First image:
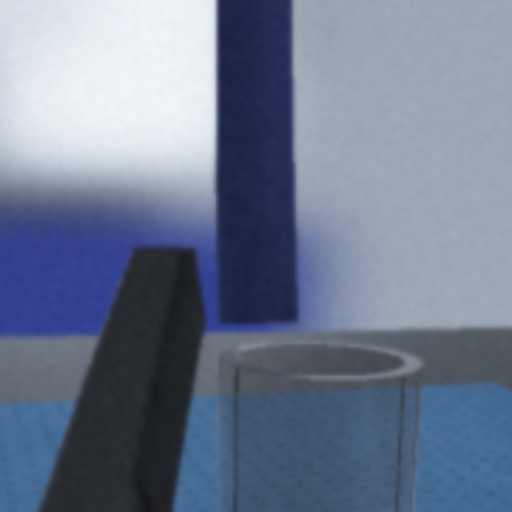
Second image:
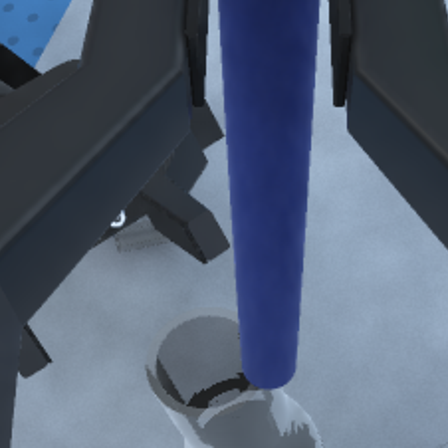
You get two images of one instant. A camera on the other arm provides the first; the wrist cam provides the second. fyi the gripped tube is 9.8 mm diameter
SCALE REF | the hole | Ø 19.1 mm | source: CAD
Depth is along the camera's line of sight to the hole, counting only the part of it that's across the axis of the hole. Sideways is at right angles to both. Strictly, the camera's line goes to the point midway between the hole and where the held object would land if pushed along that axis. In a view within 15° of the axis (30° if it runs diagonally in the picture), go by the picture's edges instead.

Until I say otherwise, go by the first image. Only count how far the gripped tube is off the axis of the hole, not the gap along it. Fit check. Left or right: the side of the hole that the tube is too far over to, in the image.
Left
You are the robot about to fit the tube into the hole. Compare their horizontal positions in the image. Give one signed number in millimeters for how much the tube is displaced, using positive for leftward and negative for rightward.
+7.3 mm
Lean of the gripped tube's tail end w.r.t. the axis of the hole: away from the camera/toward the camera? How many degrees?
Away, 7°
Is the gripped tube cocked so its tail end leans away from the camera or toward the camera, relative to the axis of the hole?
Away
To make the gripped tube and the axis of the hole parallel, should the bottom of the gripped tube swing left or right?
Left
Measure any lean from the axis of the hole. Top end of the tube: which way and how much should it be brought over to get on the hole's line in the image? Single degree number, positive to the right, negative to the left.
4°
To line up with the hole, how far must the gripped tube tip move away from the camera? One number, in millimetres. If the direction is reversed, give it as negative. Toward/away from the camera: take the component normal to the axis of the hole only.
-9.6
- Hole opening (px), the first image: [320, 358]
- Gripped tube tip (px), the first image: [258, 323]
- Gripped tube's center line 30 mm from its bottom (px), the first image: [254, 78]
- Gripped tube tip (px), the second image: [269, 364]
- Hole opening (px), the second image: [206, 361]
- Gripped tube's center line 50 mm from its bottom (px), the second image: [268, 249]
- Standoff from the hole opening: 2.4 mm
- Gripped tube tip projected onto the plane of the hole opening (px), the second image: [270, 369]
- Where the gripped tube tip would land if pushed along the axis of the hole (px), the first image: [258, 342]
